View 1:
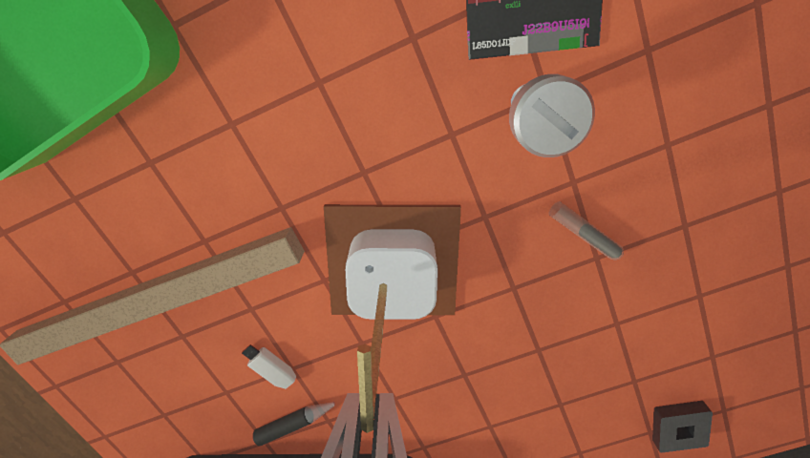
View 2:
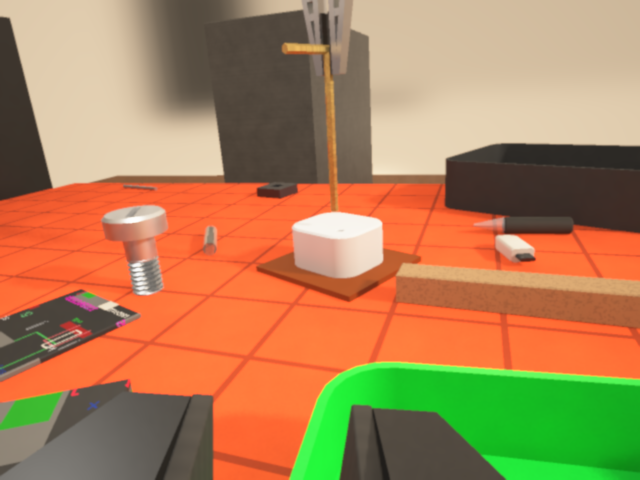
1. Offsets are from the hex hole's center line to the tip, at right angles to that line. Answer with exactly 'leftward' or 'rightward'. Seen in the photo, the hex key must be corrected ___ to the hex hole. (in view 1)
leftward
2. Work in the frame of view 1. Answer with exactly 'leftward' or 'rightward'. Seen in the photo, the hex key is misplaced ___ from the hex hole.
rightward
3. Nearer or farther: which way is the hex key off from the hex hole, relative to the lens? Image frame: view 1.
Farther
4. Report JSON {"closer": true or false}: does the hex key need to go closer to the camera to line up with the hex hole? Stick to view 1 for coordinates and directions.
{"closer": true}
